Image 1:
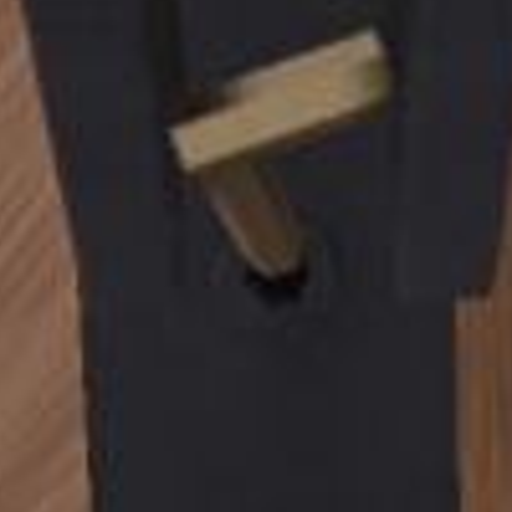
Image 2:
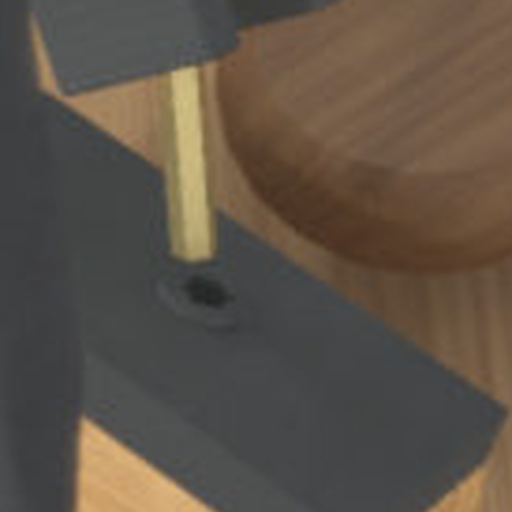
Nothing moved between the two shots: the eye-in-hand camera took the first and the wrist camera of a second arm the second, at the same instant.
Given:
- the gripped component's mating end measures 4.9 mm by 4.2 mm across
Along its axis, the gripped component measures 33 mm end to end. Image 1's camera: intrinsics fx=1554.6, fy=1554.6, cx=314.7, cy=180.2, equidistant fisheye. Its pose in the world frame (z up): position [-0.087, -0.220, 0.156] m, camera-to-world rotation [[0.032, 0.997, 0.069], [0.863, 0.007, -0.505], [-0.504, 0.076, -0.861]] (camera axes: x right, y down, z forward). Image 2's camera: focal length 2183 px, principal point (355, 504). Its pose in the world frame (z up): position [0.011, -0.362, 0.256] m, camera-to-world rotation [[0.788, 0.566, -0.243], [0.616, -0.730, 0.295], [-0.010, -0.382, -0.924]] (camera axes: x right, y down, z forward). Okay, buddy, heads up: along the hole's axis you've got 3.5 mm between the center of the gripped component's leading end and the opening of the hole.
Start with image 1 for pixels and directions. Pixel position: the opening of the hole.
(279, 277)
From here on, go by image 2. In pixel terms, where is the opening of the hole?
(207, 290)
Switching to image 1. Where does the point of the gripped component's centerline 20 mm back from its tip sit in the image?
(240, 178)
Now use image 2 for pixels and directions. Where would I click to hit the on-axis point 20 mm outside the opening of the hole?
(257, 140)
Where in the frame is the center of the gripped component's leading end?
(195, 251)
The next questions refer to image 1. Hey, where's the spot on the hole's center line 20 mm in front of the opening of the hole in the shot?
(268, 315)
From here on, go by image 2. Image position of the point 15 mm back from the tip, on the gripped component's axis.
(184, 122)
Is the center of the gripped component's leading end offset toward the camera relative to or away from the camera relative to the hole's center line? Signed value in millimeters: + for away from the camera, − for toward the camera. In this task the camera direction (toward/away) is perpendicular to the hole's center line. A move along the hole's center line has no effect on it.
1.1
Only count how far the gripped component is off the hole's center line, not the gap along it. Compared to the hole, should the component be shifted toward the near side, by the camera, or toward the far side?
Toward the near side, 1.1 mm.
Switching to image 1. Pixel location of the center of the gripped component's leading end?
(274, 248)
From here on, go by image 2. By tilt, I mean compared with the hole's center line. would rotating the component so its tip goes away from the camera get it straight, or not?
yes
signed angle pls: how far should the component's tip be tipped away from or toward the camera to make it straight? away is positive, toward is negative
+6°
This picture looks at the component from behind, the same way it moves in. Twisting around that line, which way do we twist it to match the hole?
Clockwise.
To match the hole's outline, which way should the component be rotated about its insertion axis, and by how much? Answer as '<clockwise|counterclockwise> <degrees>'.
clockwise 18
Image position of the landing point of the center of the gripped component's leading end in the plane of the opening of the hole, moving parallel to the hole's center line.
(187, 277)
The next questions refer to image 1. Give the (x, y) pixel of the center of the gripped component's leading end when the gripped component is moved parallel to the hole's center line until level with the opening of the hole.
(276, 243)
